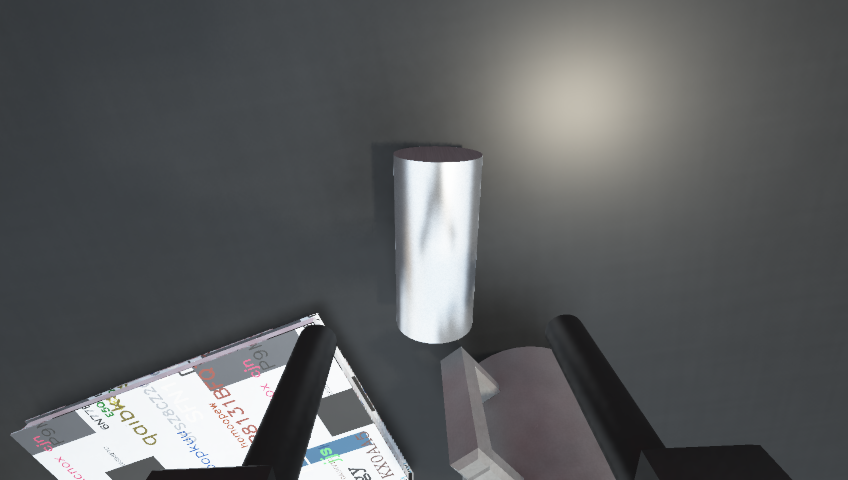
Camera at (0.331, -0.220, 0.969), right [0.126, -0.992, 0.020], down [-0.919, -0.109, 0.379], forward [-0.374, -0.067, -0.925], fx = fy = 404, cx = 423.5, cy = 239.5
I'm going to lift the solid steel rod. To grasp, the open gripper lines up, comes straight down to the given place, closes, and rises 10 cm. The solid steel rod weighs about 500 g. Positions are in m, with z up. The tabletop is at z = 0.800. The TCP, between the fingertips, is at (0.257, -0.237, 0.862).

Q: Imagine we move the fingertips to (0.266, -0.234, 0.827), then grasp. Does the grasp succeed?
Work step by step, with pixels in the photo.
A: Open fingertips: (347, 262) and (514, 255)
Their height above the table: 0.027 m
Way in: clear.
The fingers overlap it by 0.007 m from their tips.
They meet a corner or a slope.
That's too steep for friction to hold.
Answer: No
